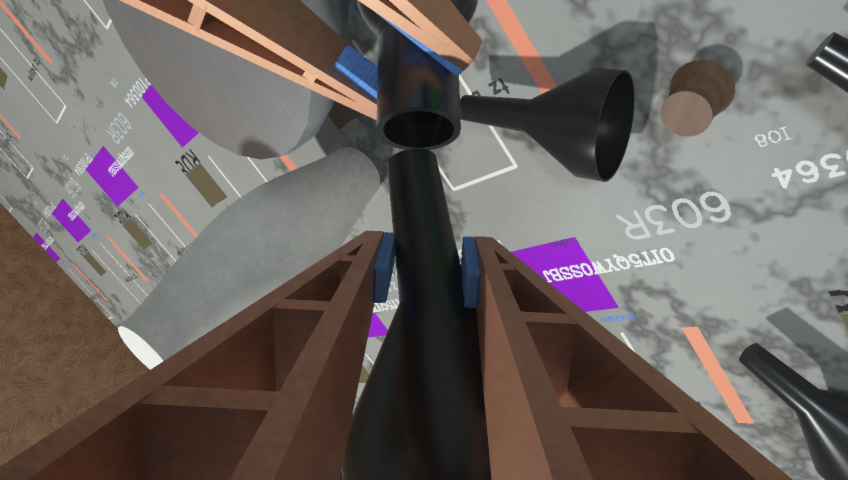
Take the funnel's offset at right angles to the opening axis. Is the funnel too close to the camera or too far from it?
Too far

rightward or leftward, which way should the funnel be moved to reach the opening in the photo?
rightward

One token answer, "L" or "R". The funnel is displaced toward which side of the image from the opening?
L

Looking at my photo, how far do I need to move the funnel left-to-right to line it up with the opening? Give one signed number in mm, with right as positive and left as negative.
+1 mm

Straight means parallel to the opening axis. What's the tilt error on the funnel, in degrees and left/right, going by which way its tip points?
8° left

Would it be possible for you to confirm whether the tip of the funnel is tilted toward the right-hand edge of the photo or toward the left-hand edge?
It is tilted toward the left-hand edge.
